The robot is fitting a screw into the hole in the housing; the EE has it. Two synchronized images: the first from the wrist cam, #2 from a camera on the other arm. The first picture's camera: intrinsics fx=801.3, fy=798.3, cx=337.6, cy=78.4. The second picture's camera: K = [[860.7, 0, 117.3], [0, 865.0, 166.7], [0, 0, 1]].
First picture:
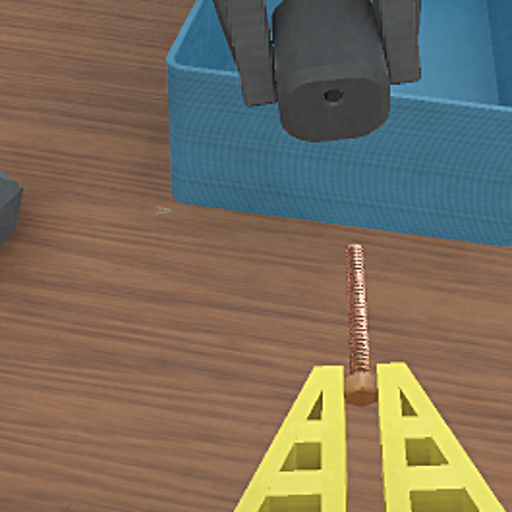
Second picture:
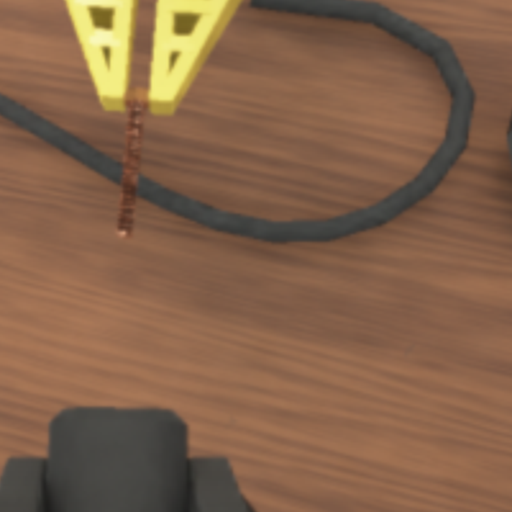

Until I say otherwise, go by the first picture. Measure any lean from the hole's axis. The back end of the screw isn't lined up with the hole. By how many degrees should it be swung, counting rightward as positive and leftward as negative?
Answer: +5°

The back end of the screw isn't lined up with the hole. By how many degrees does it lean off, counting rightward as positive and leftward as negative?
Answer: -5°

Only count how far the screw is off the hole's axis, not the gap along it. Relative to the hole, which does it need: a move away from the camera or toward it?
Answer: toward

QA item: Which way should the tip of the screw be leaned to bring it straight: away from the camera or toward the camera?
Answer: The tip should be leaned 8° toward the camera.
